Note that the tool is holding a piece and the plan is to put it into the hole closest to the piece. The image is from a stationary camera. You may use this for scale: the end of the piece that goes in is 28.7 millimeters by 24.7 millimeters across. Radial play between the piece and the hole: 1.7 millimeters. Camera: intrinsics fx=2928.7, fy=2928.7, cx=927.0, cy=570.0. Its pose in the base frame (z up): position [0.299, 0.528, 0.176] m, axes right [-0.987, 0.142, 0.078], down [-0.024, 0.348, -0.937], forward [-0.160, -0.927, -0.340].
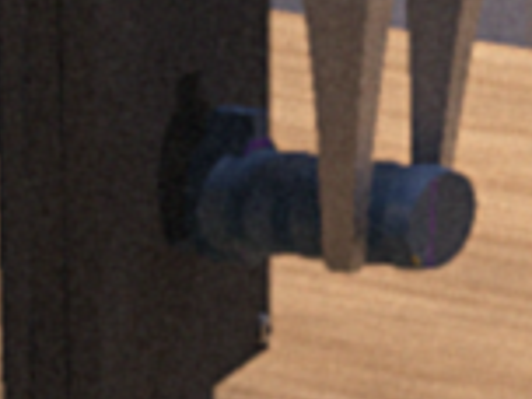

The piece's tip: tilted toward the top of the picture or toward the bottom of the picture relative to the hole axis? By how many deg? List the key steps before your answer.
Tip at (210, 194)
30 mm back along its center line: (364, 211)
If it were straight, that would be at (364, 211)
The difference has a component of 0.5 px toward the top of the picture
At about 5.4 px/mm, that's 0.5 / 5.4 = 0.1 mm
Its tail end leans asin(0.1 / 30) = 0° that way
Final answer: 0 degrees
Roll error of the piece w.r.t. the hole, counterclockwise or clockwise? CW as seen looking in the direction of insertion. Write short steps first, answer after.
Across its tip, its midline runs from (208, 266) to (212, 121)
Matched to the hole, that would run from (211, 265) to (209, 122)
So it's rolled about 6° clockwise
Final answer: clockwise
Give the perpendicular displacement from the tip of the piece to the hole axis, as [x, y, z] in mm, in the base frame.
[1.2, 4.0, 4.5]
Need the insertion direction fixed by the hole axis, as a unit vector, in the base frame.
[0.96, -0.29, 0.00]
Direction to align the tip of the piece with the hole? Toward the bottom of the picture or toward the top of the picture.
up
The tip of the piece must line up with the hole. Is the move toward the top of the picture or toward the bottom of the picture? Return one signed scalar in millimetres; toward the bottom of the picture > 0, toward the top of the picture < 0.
-3.4
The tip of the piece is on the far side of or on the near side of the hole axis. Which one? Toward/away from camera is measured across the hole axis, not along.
far side
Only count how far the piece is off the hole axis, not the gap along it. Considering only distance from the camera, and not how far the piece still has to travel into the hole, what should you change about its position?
Move it closer to the camera
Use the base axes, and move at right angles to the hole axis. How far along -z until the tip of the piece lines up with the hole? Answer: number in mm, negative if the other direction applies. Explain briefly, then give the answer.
Move toward the bottom of the picture ≈ -3.4 mm, along [0.07, 0.23, -0.97]
Move to the far side ≈ -5.2 mm, along [-0.28, -0.93, -0.24]
z: -3.4 × -0.97 + -5.2 × -0.24 = 4.5 mm
Final answer: -4.5
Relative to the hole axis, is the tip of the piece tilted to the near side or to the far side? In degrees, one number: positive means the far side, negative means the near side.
1
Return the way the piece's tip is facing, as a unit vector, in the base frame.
[0.95, -0.30, -0.01]
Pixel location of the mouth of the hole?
(189, 173)
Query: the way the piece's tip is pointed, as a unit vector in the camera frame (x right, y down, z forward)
[-0.98, -0.12, 0.13]
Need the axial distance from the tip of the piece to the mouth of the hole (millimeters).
2.5 mm
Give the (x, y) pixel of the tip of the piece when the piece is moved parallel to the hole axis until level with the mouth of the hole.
(197, 192)
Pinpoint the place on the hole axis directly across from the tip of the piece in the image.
(202, 175)
